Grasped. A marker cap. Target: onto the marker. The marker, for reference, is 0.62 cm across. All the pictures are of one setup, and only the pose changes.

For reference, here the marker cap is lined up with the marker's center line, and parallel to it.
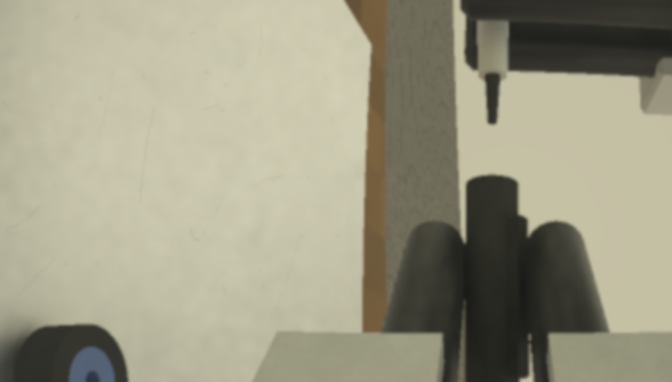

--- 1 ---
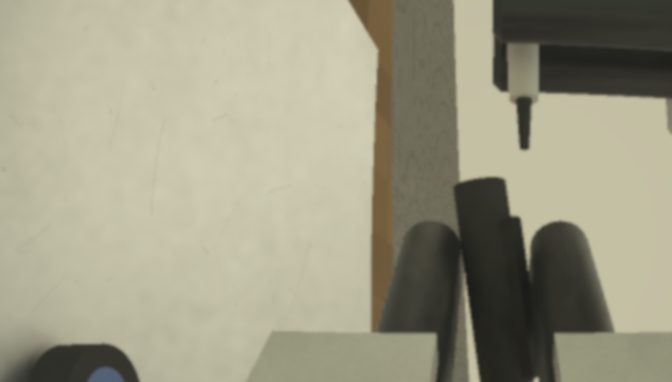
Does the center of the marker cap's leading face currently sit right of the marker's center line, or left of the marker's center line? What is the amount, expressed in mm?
8.2 mm left
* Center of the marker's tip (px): (524, 148)
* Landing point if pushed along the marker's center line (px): (479, 146)
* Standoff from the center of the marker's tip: 6.9 mm

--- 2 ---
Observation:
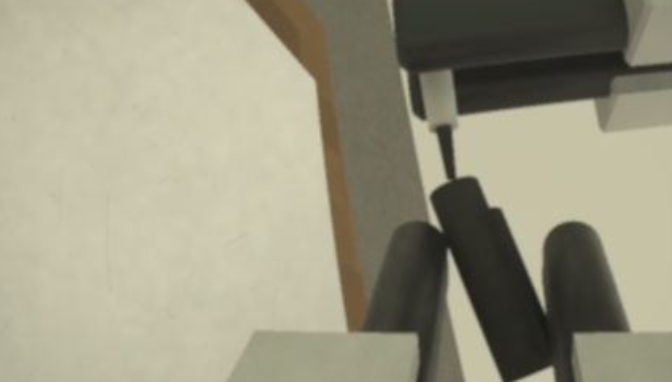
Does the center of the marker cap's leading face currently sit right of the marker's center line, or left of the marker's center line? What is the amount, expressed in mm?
0.0 mm
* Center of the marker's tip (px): (451, 177)
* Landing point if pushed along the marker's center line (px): (451, 180)
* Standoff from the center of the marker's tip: 1.4 mm

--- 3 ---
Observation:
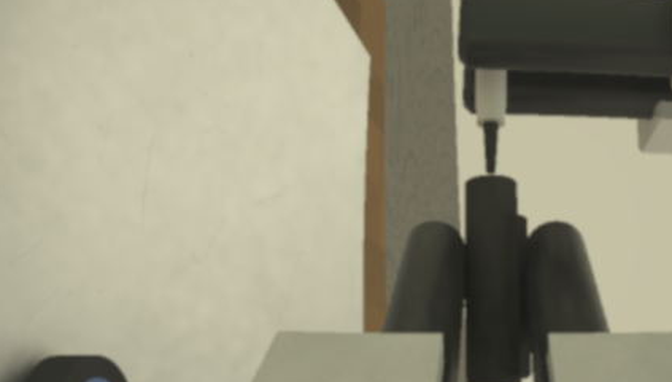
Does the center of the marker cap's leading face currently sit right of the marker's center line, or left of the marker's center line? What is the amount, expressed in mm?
0.0 mm
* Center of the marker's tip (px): (490, 172)
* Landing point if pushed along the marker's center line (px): (490, 164)
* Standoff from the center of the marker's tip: 3.4 mm
